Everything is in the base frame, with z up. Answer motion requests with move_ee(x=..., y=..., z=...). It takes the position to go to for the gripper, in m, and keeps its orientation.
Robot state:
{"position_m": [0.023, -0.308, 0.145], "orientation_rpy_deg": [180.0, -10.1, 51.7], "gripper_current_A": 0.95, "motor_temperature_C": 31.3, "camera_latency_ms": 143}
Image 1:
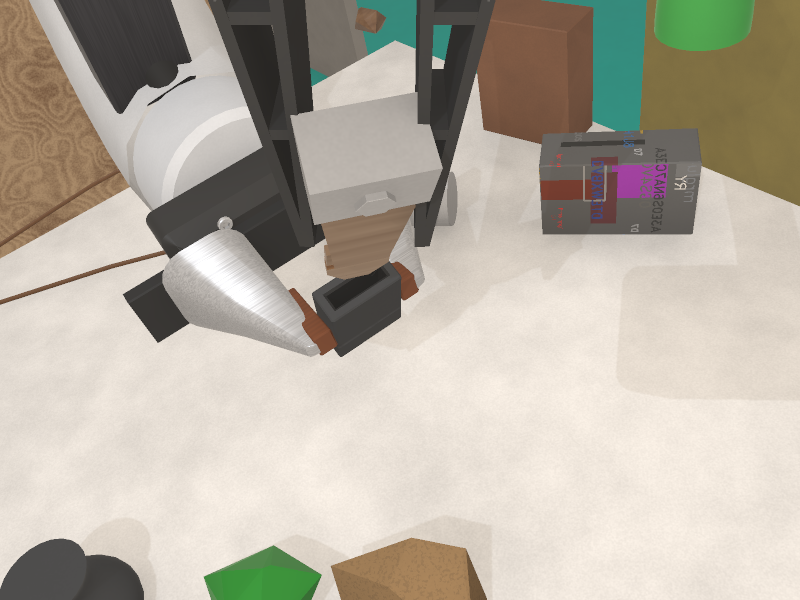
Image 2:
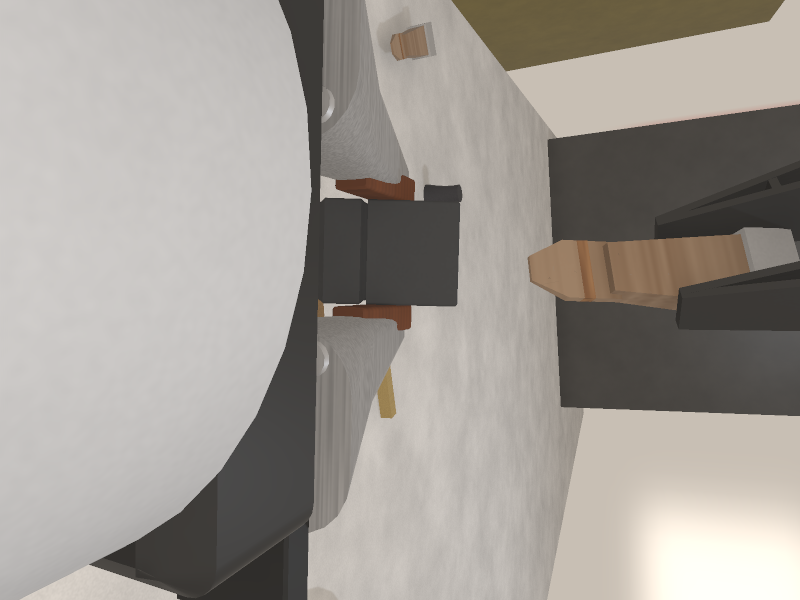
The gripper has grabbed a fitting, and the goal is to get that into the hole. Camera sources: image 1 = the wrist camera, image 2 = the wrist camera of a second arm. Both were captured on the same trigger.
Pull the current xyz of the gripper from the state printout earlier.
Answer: [0.023, -0.308, 0.145]
